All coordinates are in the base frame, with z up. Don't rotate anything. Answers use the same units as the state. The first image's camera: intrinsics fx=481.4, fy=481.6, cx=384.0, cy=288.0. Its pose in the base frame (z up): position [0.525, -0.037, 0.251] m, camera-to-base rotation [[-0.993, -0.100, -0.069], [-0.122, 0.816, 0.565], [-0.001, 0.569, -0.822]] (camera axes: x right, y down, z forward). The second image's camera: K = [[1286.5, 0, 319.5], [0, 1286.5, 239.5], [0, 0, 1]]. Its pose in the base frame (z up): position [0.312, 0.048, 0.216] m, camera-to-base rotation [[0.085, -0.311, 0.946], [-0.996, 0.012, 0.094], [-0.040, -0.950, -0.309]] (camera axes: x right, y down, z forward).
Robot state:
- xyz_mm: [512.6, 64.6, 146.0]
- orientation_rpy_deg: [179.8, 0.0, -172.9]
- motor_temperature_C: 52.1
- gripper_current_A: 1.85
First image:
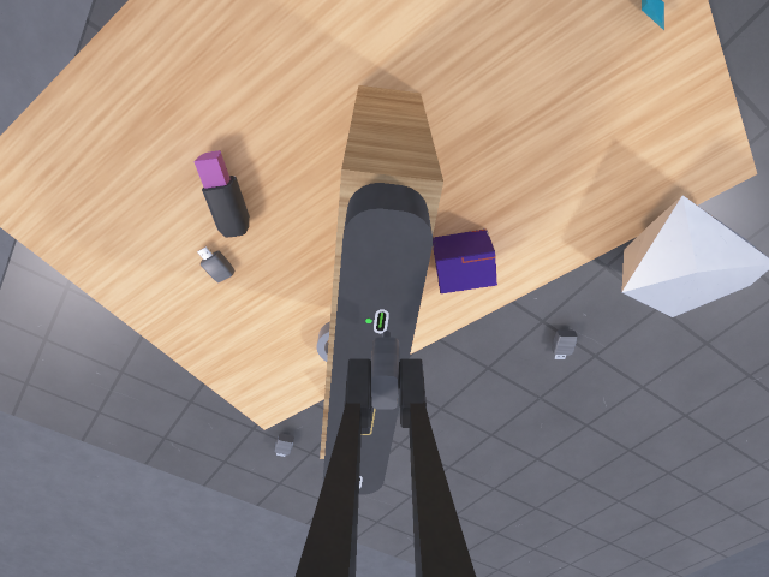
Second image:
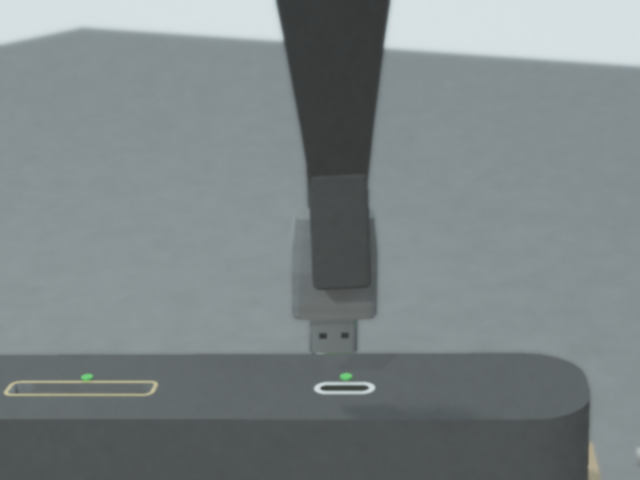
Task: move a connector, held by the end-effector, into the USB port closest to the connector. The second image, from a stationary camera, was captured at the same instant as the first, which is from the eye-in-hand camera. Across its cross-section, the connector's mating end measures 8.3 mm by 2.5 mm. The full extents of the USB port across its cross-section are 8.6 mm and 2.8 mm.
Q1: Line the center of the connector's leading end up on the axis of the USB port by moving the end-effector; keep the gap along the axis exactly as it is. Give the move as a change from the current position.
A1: [2.1, -1.5, 0.0]
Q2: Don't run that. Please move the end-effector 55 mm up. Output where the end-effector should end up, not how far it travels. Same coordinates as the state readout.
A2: [512.6, 64.6, 201.0]
